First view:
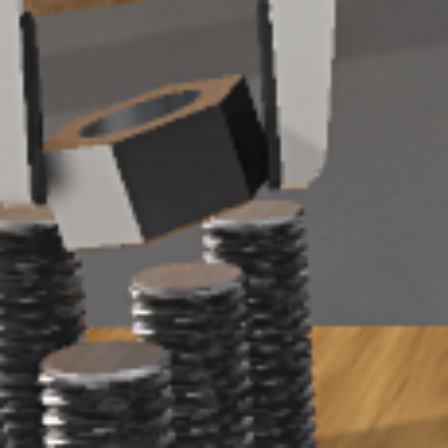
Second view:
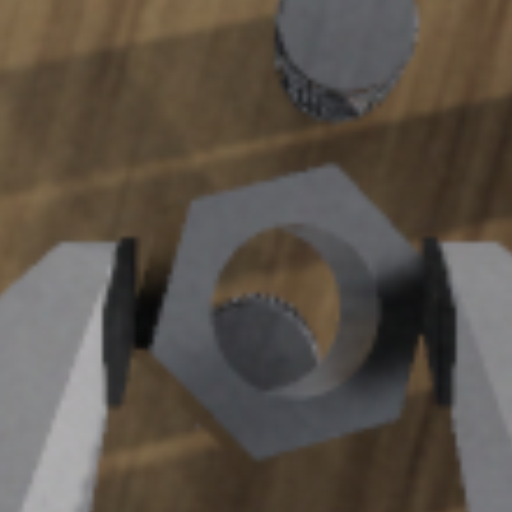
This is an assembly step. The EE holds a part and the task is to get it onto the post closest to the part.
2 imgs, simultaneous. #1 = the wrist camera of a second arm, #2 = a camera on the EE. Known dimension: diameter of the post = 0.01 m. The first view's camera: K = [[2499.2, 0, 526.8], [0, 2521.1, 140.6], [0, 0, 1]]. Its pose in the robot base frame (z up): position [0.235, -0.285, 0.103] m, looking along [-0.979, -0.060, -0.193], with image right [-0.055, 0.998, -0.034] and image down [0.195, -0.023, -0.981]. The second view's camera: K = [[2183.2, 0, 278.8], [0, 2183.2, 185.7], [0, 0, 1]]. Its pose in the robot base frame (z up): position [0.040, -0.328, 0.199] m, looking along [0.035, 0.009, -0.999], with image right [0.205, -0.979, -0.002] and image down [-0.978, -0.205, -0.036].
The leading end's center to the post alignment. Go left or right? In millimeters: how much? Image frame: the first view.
0.8 mm right

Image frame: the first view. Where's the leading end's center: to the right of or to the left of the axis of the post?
left

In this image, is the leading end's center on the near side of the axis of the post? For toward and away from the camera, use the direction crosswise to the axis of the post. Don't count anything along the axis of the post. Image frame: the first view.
yes

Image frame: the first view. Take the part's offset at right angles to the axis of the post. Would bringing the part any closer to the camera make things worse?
Yes

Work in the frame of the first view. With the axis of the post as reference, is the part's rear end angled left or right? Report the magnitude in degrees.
15° left

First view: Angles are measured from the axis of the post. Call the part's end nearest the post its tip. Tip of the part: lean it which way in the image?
Left
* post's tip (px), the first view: (187, 275)
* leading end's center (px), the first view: (173, 211)
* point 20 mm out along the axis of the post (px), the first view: (172, 38)
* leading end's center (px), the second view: (261, 308)
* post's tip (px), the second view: (249, 372)
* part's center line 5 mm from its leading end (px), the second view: (281, 309)
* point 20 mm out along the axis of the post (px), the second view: (244, 389)
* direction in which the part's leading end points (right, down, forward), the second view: [-0.26, 0.04, 0.97]
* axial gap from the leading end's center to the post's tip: 6.5 mm
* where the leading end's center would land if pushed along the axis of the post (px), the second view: (262, 306)
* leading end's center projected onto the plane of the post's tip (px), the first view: (178, 288)
